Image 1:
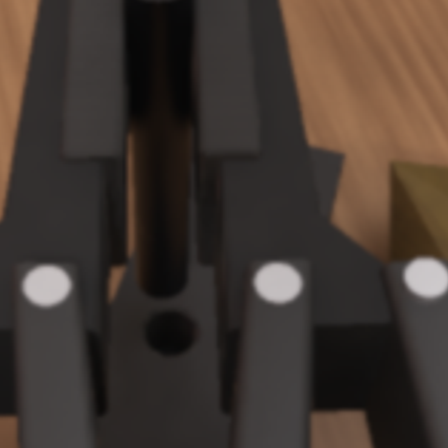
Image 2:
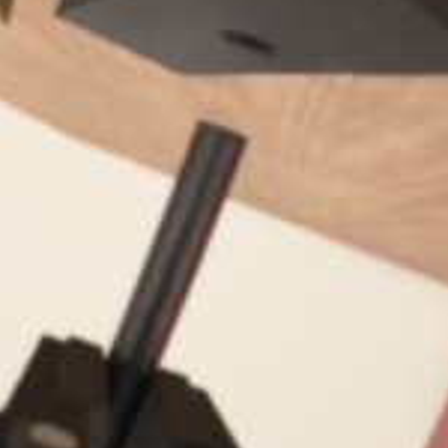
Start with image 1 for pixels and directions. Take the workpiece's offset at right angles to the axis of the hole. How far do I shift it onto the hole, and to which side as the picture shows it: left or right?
1.6 mm to the right
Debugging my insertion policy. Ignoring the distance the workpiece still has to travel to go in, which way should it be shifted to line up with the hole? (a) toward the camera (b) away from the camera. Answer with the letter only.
a
